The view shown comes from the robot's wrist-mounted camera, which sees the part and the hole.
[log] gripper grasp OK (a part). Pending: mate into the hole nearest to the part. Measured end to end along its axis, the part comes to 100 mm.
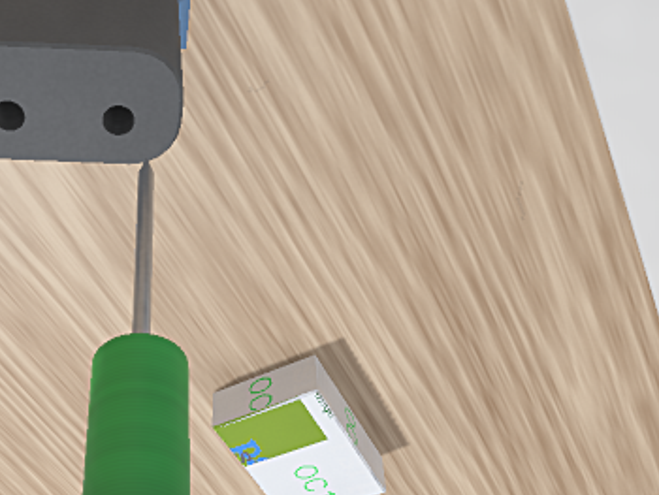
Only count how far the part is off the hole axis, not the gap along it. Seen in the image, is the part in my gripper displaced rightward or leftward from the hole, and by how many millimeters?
Rightward, 4.2 mm
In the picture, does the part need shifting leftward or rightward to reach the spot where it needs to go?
It needs shifting leftward.
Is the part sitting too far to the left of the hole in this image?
No
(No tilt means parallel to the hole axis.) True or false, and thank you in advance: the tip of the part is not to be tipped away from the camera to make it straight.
False
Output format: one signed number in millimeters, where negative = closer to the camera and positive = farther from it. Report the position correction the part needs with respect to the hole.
-0.7
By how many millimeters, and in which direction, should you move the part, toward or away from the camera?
0.7 mm toward the camera
